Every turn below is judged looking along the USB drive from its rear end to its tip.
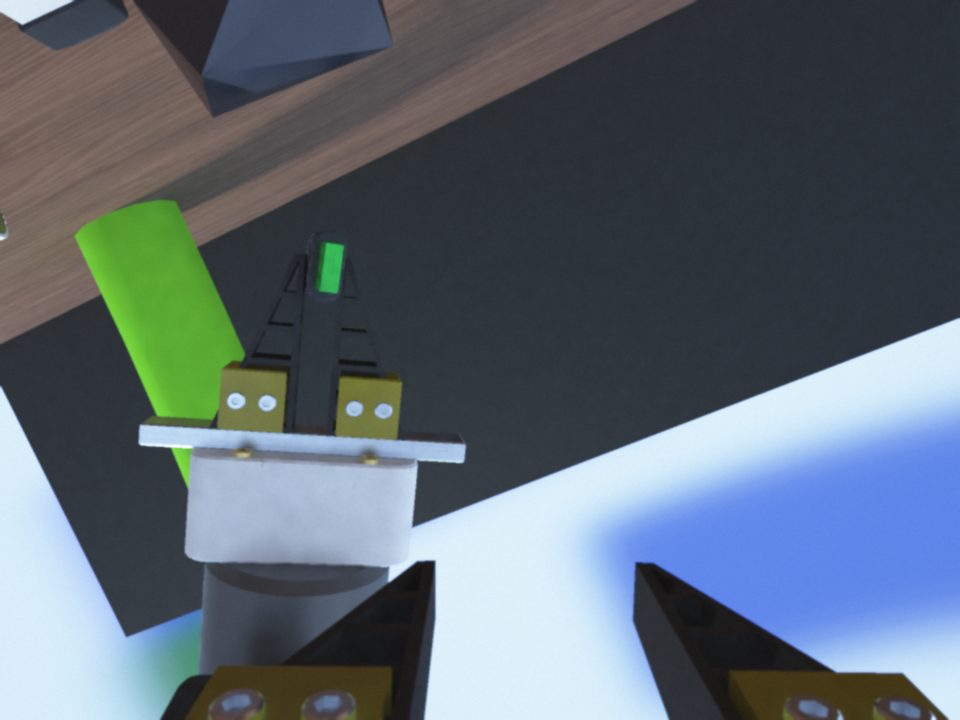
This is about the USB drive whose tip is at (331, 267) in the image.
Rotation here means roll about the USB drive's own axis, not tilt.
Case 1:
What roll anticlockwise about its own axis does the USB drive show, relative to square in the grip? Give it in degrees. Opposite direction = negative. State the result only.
2.9
